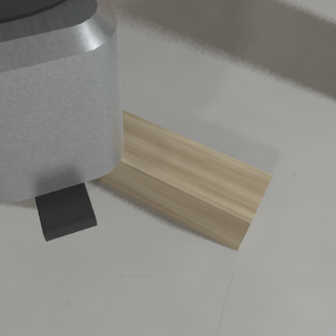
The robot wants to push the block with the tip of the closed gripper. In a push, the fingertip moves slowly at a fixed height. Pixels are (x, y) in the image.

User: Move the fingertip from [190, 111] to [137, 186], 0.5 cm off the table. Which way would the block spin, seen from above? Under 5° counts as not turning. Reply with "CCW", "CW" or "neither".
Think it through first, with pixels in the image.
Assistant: In the image, it goes mostly down.
The center of mass is at [173, 175]. Projected to the push's height, it's at [172, 186].
The push's line passes left of the center of mass.
Pushing down, left of the center of mass, turns it counterclockwise.
Answer: CCW
